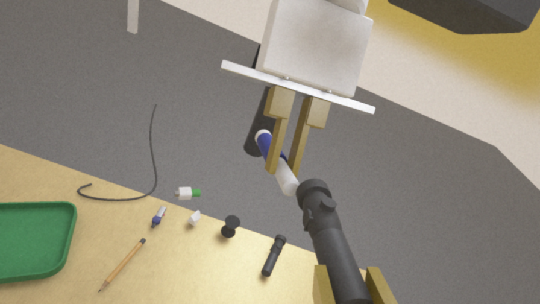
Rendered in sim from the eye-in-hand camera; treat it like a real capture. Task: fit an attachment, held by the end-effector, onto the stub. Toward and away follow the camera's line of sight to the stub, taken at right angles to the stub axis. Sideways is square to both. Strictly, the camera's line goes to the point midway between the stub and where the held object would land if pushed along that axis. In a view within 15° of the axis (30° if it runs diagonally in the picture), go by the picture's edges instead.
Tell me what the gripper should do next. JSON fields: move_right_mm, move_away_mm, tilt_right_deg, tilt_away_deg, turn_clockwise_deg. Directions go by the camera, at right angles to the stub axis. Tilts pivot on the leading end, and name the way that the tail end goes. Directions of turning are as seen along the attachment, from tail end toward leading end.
{"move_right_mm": -10.6, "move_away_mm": -8.5, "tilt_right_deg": 10, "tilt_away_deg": -4, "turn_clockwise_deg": 0}
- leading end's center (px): [311, 191]
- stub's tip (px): [291, 189]
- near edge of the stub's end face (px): [288, 184]
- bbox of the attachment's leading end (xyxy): [295, 178, 328, 204]
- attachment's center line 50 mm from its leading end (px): [333, 252]
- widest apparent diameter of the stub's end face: 14 px
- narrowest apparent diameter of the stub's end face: 12 px
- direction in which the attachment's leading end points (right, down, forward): [-0.08, -0.49, 0.87]
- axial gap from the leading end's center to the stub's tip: 2 mm
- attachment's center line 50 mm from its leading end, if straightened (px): [346, 241]
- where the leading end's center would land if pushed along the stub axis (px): [310, 189]
